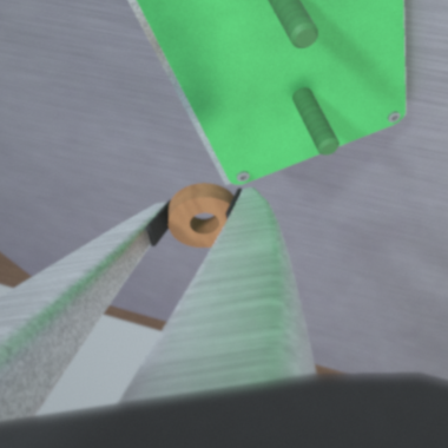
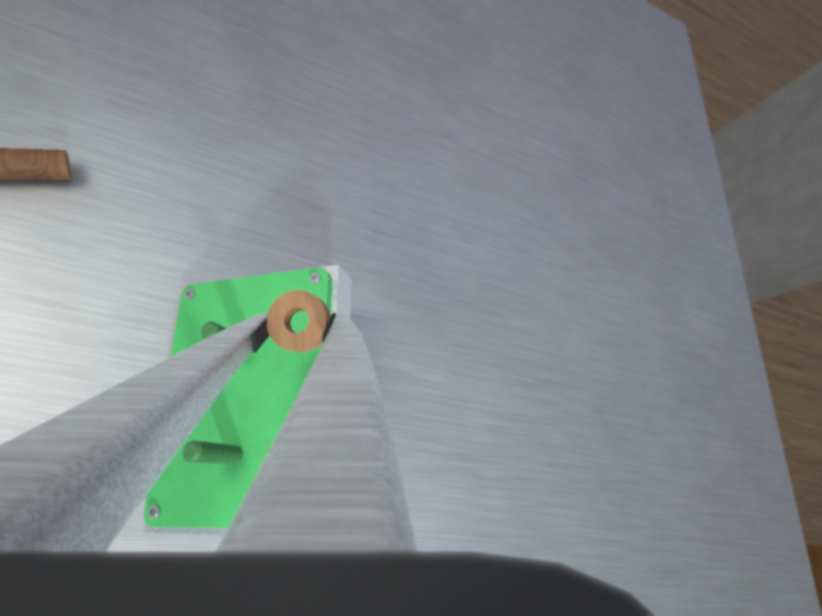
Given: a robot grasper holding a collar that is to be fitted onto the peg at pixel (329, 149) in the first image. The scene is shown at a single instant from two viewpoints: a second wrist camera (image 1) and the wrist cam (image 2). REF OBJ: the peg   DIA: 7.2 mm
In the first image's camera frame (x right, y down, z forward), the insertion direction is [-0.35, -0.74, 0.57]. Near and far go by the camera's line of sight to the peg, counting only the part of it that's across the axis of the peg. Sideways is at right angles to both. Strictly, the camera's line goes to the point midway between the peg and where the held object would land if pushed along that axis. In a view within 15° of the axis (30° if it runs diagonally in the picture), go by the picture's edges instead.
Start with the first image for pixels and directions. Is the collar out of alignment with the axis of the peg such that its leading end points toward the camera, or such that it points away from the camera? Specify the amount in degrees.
away, 13°

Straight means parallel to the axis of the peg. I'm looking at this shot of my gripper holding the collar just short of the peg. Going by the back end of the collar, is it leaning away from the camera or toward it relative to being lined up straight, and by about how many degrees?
Toward the camera, 13°

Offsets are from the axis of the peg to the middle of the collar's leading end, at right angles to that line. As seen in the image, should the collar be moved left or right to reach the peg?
Right

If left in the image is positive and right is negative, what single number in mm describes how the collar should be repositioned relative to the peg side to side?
-41.3 mm

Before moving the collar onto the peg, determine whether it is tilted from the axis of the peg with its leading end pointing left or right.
right
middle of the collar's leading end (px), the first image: (204,208)
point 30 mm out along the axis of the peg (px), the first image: (369,225)
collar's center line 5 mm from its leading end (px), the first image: (204,220)
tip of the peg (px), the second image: (207,329)
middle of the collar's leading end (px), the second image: (302,322)
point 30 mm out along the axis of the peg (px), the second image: (144,300)
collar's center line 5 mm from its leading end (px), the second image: (297,320)
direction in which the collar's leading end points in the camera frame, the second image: [0.12, 0.14, 0.98]
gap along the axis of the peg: 0.0060 m
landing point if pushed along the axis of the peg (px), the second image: (310,327)
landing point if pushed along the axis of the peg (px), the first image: (199,192)

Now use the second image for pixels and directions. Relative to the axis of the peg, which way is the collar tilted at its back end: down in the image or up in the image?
down

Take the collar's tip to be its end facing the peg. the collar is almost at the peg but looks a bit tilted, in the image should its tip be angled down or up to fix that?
its tip should be angled down.
